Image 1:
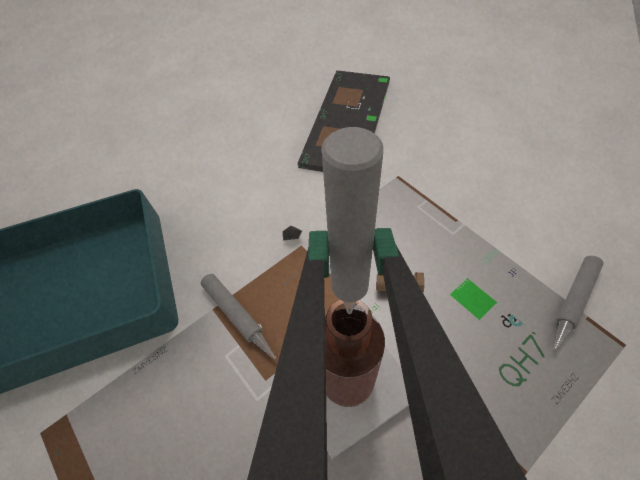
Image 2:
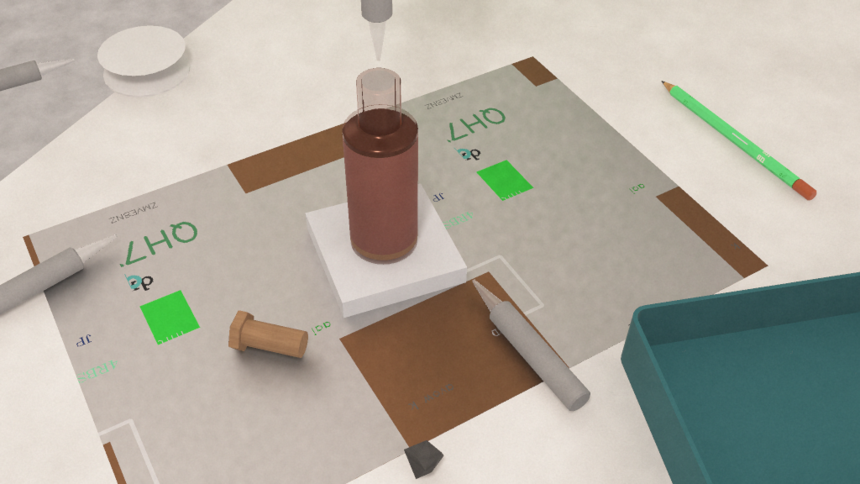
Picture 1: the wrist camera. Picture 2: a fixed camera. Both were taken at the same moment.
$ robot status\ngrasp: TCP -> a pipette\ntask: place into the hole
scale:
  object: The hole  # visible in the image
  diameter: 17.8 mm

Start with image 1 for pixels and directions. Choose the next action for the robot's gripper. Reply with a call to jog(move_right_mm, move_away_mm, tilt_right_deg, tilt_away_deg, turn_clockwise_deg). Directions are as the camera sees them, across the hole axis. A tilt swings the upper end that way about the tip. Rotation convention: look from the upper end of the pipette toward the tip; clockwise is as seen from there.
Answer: jog(0.0, 1.5, 0, 0, 0)
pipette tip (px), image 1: (349, 312)
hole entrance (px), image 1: (349, 318)
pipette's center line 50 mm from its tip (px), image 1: (350, 256)
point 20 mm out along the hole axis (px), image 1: (349, 302)
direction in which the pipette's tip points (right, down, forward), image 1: [0.04, 0.54, 0.84]
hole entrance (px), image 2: (378, 80)
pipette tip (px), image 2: (378, 59)
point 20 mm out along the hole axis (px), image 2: (377, 48)
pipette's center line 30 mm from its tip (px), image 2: (376, 9)
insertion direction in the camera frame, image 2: [-0.01, 0.68, 0.73]
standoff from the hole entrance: 12 mm
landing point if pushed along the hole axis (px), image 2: (379, 78)
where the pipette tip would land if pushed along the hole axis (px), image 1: (349, 321)
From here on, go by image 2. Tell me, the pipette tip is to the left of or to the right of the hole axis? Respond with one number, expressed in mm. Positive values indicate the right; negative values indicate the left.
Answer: 0
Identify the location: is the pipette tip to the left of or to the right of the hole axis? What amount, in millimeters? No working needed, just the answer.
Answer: 0 mm
